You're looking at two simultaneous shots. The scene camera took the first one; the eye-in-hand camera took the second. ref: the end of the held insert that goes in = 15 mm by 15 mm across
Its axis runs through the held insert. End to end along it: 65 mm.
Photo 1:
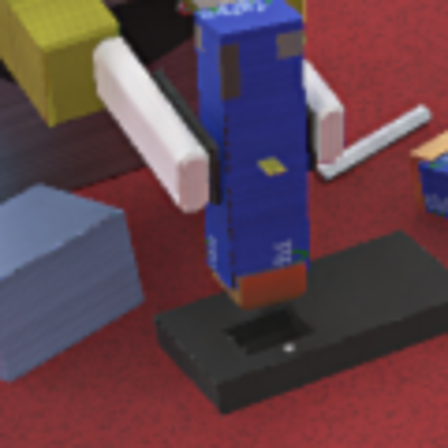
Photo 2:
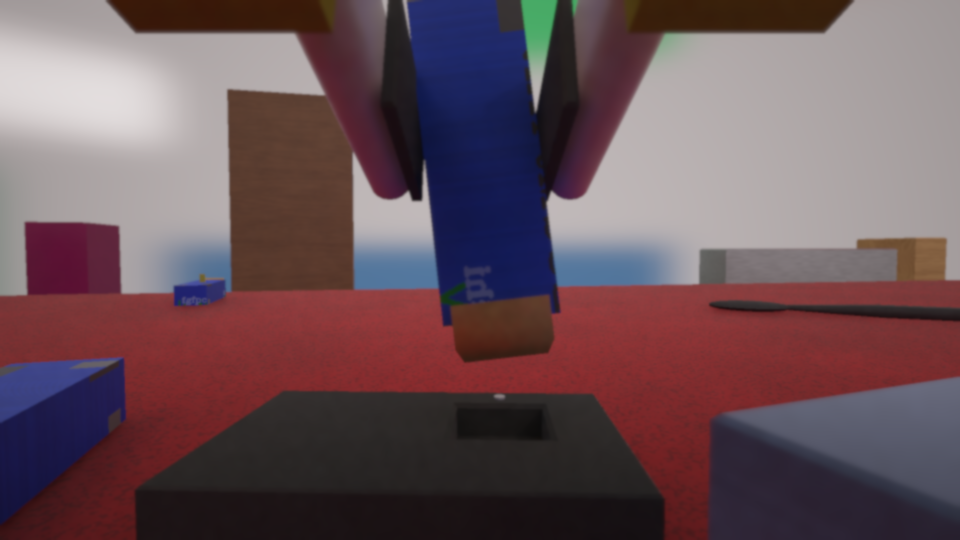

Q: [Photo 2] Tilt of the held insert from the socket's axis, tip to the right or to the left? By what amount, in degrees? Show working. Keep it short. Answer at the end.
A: Tip at (505, 353)
50 mm back along its center line: (470, 60)
If it were straight, that would be at (505, 44)
The difference has a component of 36.5 px to the left
At about 6.02 px/mm, that's 36.5 / 6.02 = 6.1 mm
Its top leans asin(6.1 / 50) = 7° that way, so its tip points to the right
Final answer: 7 degrees right
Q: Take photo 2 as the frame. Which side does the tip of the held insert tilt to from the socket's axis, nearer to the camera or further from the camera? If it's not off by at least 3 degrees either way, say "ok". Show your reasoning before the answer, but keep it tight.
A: If it were straight, the held insert would be seen about 78° from end-on
It's seen about 83° from end-on
Its top leans 83 - 78 = 5° further from the camera, so its tip points nearer to the camera
Final answer: nearer
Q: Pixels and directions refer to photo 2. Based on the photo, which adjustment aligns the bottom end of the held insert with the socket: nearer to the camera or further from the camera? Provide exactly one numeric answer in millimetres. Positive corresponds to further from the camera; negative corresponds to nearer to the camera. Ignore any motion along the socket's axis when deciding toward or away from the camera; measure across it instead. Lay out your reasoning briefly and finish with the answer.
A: Photo 2: tip at (505, 353), socket at (499, 419)
Photo 1: tip at (259, 290), socket at (269, 328)
Let g be the gap along the axis, d the offset away from photo 2's camera, and s the offset to the right in photo 2
s ≈ 0.8 mm
In photo 2 it looks 10.5 mm out along the axis: 0.94 g + 0.34 d = 10.5
In photo 1 it looks 8.4 mm out along the axis: 0.88 g - 0.46 d - 0.13 s = 8.4
Solving: g = 10.6 mm, d = 1.7 mm
Final answer: -1.7
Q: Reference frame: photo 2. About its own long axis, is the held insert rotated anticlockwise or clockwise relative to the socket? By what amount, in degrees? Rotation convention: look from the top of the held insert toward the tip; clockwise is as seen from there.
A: 1 degree anticlockwise
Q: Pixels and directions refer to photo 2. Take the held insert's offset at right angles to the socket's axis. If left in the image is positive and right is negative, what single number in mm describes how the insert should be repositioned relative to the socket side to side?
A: +0.8 mm
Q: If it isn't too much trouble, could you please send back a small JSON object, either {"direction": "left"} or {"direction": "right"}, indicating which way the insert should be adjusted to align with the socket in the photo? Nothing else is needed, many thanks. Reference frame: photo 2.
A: {"direction": "left"}
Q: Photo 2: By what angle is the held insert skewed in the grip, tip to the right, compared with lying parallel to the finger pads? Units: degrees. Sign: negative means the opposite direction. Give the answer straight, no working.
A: 7
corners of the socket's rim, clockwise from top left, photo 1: (223, 326), (287, 303), (315, 330), (250, 353)
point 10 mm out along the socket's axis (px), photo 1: (260, 288)
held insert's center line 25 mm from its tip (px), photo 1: (255, 188)
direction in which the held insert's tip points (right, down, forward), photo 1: [-0.07, 0.86, 0.50]
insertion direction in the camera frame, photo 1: [0.08, 0.87, 0.49]
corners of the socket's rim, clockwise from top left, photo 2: (457, 403), (542, 404), (552, 438), (448, 437)
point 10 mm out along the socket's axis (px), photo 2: (500, 358)
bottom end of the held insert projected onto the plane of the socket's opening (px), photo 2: (504, 416)
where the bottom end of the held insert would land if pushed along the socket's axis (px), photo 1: (268, 332)
